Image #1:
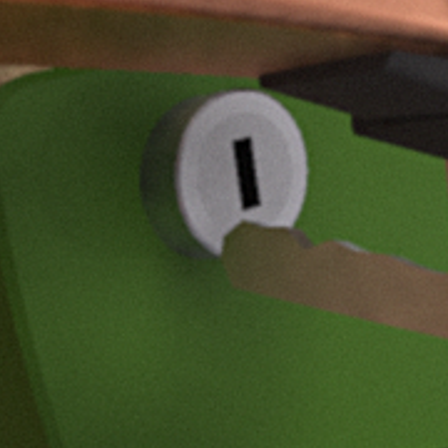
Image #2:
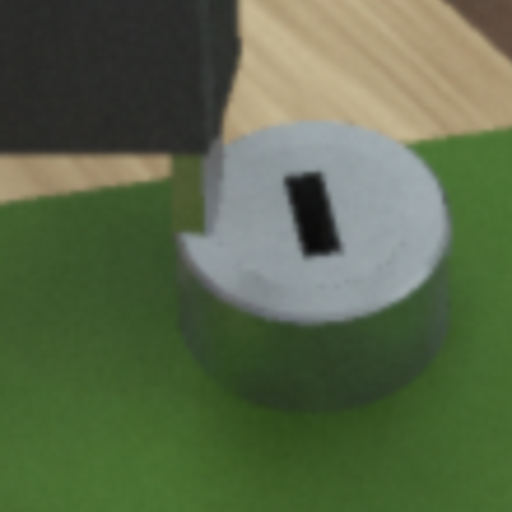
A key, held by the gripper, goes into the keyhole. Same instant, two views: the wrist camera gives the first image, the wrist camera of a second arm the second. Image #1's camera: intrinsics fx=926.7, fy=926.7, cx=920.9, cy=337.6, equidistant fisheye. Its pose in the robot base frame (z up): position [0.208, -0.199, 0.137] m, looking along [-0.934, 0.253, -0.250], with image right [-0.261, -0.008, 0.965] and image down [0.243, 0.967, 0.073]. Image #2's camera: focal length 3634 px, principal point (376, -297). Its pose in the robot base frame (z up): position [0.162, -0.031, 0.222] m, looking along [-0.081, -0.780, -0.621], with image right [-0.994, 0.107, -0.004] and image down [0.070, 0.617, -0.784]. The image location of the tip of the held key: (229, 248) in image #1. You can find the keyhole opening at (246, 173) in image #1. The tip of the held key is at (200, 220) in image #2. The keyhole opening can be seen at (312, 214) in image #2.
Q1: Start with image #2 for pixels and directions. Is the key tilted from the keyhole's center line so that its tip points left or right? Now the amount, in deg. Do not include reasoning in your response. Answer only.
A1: 1° left

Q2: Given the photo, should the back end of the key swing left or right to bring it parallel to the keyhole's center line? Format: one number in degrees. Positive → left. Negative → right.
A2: 1

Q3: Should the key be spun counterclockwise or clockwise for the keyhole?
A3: Counterclockwise

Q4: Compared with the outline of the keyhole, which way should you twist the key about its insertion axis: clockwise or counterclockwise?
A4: Twist it counterclockwise.

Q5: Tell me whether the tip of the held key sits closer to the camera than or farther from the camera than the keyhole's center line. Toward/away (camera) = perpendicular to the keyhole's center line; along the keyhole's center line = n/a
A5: Closer

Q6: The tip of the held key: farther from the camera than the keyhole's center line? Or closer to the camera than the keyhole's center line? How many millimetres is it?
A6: 6.9 mm closer

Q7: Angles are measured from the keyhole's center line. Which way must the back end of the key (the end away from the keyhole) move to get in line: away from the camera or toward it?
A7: Away from the camera
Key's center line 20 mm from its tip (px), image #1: (358, 273)
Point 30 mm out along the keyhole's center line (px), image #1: (434, 162)
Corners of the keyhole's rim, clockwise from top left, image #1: (231, 140), (251, 136), (261, 205), (242, 211)
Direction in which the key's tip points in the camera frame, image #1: [-0.96, -0.16, 0.21]
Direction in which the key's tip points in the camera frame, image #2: [-0.02, 0.72, 0.69]
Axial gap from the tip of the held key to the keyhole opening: 7.1 mm
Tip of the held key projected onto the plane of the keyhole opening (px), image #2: (204, 297)
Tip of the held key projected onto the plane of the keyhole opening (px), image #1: (195, 247)

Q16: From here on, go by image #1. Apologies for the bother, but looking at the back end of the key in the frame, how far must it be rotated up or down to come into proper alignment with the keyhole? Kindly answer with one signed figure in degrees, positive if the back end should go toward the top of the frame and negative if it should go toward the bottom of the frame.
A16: +5°
